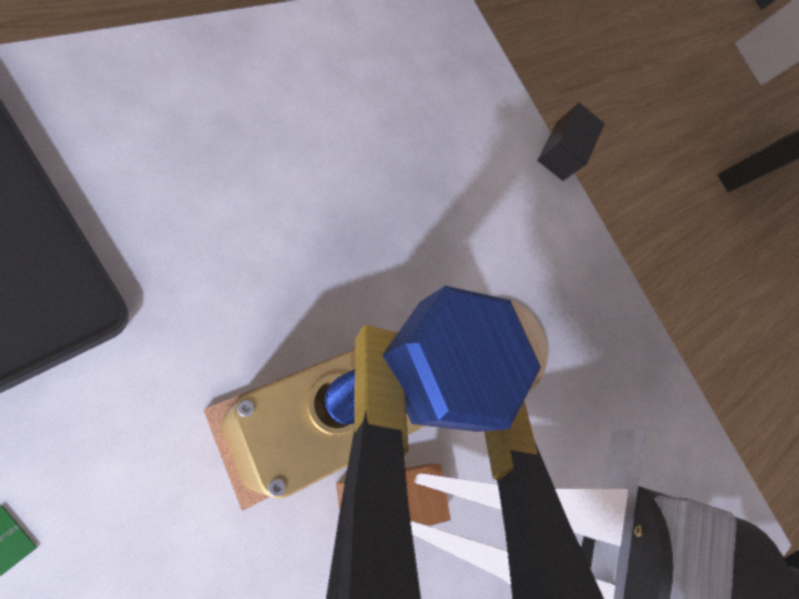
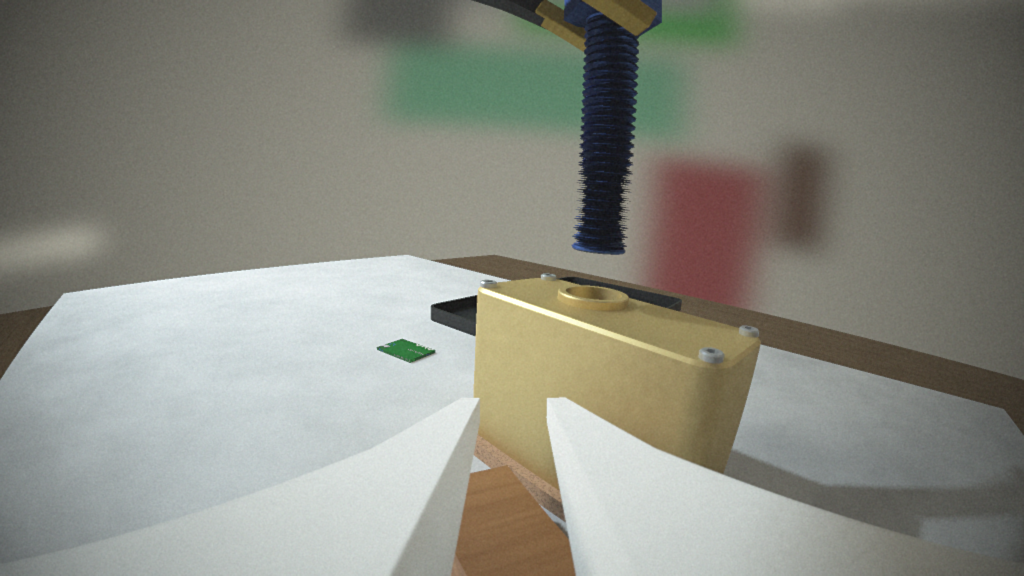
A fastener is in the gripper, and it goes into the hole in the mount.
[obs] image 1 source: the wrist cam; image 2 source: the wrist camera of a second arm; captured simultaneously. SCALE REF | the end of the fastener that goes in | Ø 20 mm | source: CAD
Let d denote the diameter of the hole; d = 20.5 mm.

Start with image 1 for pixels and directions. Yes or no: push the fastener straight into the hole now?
Yes. It's lined up and straight, so guide it straight in.
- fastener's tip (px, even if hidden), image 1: (348, 399)
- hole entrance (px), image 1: (337, 403)
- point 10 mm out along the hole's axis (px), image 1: (344, 401)
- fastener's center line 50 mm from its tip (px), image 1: (395, 383)
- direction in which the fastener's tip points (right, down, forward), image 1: [-0.38, 0.27, 0.88]
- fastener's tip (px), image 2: (598, 250)
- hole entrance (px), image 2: (593, 292)
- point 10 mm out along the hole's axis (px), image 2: (596, 265)
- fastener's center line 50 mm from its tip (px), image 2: (608, 110)
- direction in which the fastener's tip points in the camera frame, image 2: [-0.06, 0.97, 0.22]
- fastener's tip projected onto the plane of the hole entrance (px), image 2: (594, 292)
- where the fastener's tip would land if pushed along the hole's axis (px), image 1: (337, 403)

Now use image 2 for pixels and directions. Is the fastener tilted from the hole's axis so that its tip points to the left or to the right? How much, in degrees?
0°
